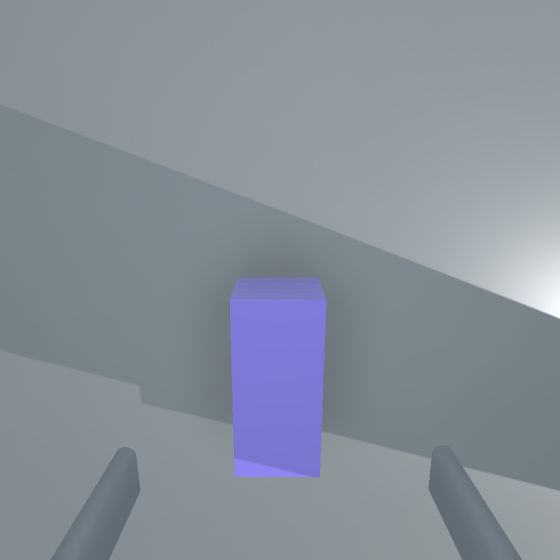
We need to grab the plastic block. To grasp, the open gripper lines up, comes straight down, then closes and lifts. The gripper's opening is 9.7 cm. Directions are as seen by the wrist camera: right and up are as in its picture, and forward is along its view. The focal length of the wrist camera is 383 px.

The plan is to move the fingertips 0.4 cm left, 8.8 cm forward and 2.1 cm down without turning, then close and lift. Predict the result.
It's held firmly, and lifts cleanly.

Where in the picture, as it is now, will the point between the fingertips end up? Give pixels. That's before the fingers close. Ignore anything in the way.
[275, 429]

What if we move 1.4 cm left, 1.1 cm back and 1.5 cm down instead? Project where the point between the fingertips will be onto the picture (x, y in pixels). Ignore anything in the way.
[239, 536]

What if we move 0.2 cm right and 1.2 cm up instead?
[288, 433]
